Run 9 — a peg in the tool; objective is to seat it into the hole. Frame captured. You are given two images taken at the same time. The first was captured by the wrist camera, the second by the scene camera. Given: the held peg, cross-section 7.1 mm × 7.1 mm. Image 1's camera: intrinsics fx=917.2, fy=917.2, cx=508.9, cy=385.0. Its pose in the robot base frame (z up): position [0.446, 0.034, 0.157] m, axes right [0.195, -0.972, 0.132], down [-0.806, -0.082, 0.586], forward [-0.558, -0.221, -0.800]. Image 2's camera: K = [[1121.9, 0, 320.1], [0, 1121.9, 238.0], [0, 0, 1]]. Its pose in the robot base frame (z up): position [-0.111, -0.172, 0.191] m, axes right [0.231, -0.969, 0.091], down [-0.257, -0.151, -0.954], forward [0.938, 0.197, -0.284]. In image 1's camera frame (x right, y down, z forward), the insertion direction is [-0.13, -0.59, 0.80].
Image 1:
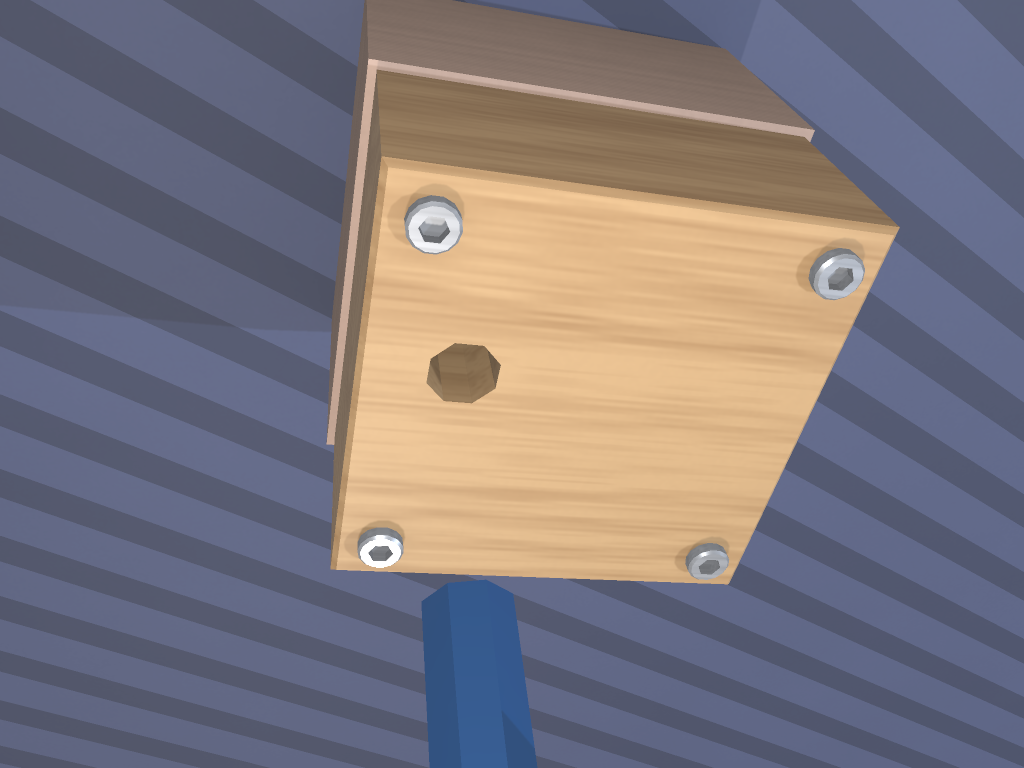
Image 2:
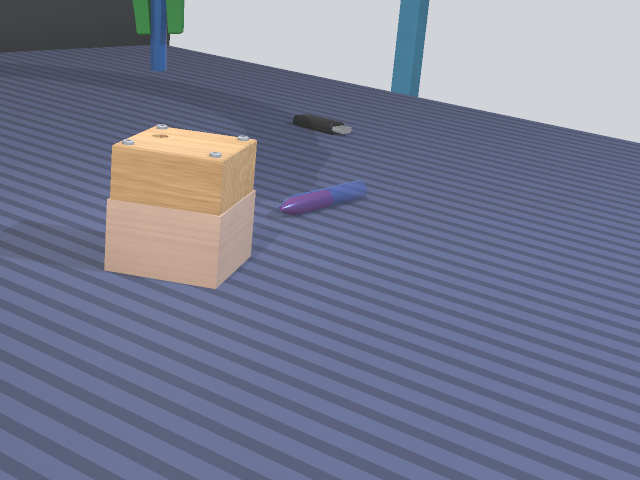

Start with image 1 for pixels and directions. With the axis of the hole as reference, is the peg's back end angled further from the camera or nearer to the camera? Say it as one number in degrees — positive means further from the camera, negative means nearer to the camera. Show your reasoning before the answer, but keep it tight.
If it were straight, the peg would be seen about 50° from end-on
It's seen about 55° from end-on
Its back end leans 55 - 50 = 5° further from the camera, so its tip points nearer to the camera
Answer: 5
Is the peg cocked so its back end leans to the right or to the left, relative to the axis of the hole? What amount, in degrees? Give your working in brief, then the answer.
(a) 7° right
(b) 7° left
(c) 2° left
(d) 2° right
Tip at x=467, y=608
10 mm back along its center line: x=479, y=729
If it were straight, that would be at x=481, y=721
The difference has a component of 3.8 px to the left
At about 14.44 px/mm, that's 3.8 / 14.44 = 0.3 mm
Its back end leans asin(0.3 / 10) = 2° that way, so its tip points to the right
Answer: c
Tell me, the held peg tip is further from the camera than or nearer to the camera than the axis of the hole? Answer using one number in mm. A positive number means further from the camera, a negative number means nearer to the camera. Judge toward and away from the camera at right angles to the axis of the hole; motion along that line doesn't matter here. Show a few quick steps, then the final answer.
Image 1: tip at x=467, y=608, hole at x=463, y=373
Image 2: tip at x=158, y=69, hole at x=160, y=136
Let g be the gap along the axis, d the offset away from image 1's camera, and s the offset to the right in image 1
s ≈ -2.6 mm
In image 1 it looks 18.1 mm out along the axis: 0.58 g + 0.81 d + 0.02 s = 18.1
In image 2 it looks 31.3 mm out along the axis: 0.98 g - 0.21 d - 0.02 s = 31.3
Solving: g = 31.8 mm, d = -0.4 mm
Answer: -0.4
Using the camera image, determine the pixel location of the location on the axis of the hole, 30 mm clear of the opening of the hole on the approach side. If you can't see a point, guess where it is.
x=498, y=589
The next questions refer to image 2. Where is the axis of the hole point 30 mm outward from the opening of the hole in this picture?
x=163, y=74
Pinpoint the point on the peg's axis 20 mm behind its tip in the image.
x=158, y=27
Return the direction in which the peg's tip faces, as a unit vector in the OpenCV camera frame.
[-0.07, 0.92, 0.38]
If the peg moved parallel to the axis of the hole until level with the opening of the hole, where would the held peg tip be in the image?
x=155, y=135
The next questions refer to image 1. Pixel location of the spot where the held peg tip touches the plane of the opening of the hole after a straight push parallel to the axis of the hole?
x=438, y=373
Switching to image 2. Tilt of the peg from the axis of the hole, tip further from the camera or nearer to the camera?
Further
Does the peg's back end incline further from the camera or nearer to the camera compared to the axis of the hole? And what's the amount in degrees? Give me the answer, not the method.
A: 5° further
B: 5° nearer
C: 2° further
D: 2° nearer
B
